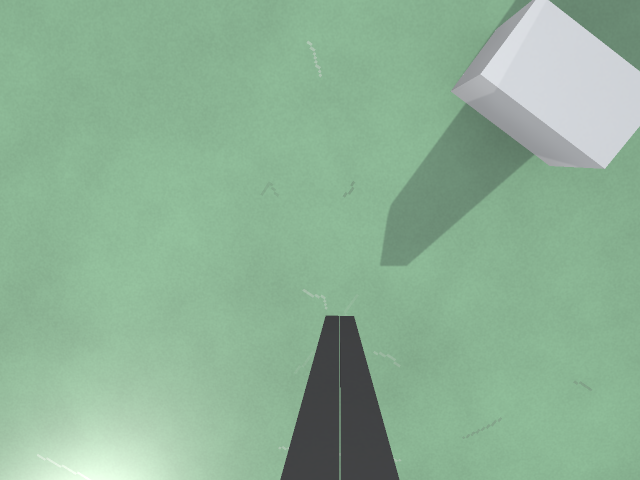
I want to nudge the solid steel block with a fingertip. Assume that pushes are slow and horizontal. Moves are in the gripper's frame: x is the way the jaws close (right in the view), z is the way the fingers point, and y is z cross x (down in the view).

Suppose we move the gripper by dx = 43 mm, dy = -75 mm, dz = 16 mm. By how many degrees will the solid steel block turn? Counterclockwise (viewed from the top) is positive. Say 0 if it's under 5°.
-50

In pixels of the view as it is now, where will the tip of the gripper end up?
(522, 23)

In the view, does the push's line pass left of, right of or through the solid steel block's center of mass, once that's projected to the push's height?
Left of it
